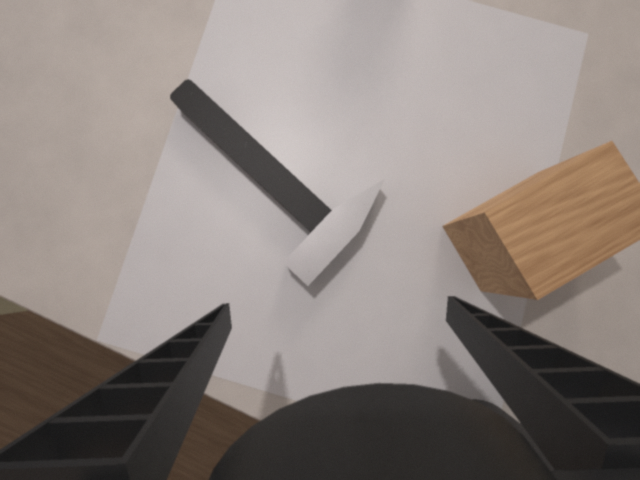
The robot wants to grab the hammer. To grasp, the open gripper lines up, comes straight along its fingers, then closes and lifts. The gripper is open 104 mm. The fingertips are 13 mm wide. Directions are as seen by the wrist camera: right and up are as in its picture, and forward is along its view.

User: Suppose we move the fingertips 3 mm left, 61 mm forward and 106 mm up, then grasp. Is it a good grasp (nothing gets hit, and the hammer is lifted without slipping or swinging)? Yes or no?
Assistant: No
